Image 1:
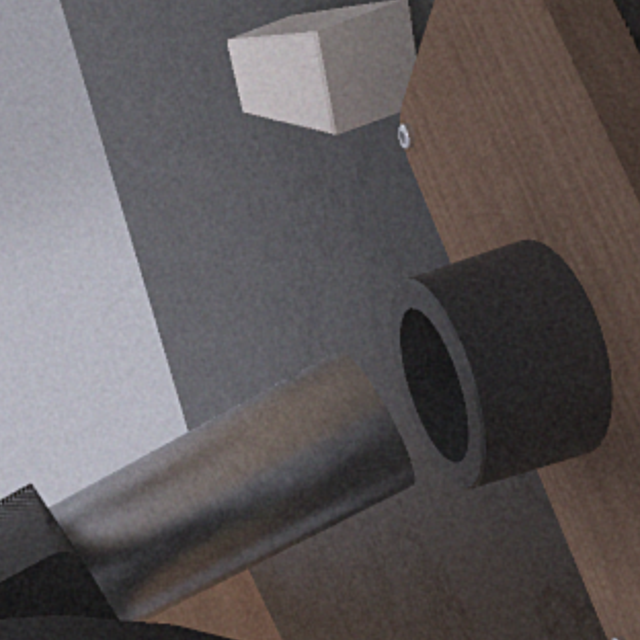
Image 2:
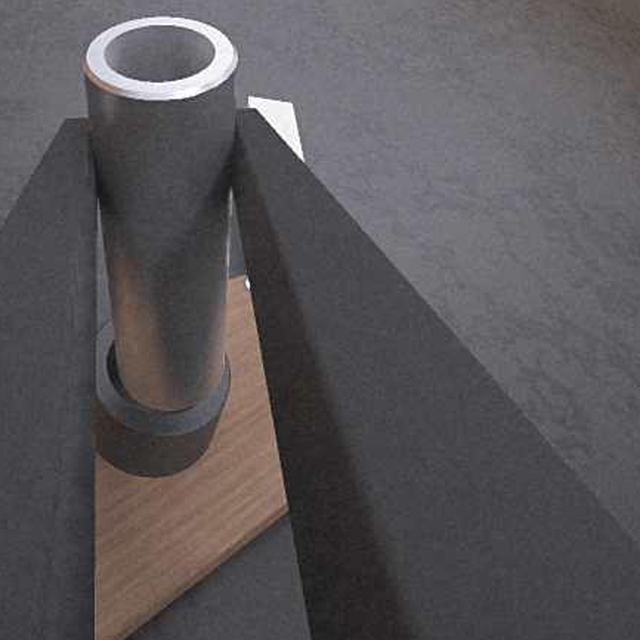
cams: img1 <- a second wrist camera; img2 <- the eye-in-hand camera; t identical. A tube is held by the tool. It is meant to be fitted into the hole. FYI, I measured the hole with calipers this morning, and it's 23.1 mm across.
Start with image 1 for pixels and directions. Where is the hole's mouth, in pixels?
(432, 386)
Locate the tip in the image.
(374, 418)
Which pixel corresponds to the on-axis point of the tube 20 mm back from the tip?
(242, 487)
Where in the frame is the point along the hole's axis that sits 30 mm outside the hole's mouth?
(228, 451)
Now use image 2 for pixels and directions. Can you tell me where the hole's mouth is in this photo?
(159, 364)
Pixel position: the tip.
(170, 360)
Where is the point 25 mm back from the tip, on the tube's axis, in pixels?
(167, 276)
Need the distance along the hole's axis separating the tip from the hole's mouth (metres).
0.010
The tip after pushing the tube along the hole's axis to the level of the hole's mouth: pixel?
(162, 391)
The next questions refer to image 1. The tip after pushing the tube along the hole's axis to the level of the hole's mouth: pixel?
(449, 394)
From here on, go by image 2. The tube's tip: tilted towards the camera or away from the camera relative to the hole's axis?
away
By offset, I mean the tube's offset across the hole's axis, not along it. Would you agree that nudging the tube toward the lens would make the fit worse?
Yes
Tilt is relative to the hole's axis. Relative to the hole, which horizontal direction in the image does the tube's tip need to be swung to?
Left
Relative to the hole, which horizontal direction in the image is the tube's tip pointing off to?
Right
